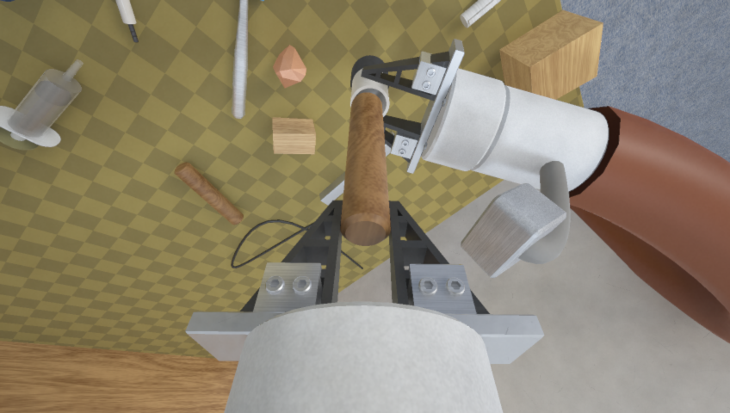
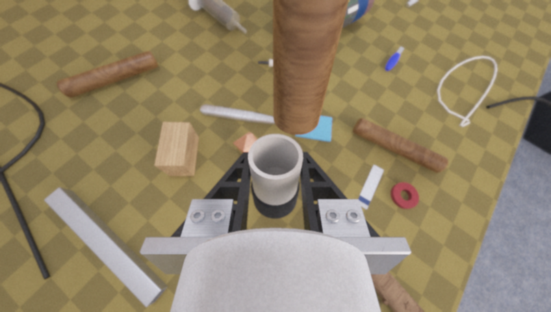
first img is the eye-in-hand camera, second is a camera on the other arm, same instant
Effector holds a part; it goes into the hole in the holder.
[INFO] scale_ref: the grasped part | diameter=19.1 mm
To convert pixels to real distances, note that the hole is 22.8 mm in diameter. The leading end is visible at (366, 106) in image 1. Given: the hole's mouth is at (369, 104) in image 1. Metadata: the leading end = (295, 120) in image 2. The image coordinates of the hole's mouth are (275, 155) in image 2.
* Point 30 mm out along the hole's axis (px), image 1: (370, 127)
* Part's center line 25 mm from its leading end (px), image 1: (366, 127)
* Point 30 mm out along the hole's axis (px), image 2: (276, 109)
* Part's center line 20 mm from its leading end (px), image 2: (300, 80)
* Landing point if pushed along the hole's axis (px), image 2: (292, 148)
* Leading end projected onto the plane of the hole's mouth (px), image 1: (366, 91)

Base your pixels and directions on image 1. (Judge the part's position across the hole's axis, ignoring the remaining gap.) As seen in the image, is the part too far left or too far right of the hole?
Too far left

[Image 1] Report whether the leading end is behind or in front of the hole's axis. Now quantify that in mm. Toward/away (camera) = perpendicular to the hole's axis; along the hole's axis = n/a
9 mm in front

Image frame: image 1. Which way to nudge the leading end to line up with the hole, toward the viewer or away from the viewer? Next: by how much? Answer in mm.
9 mm away

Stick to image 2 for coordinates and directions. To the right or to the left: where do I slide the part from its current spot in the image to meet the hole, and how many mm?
To the left, 8 mm
